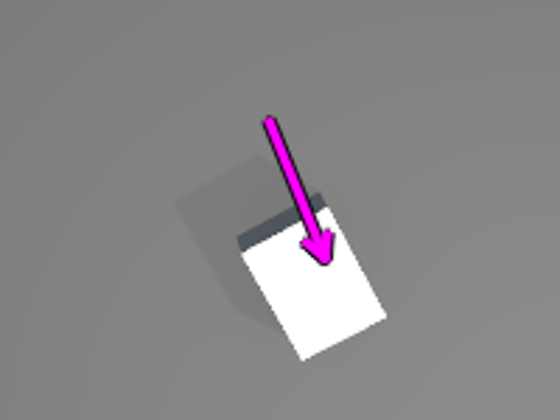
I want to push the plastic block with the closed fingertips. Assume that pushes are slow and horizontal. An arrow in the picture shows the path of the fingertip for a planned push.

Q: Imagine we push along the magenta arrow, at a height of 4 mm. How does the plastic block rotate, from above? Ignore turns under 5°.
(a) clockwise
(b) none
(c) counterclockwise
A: a
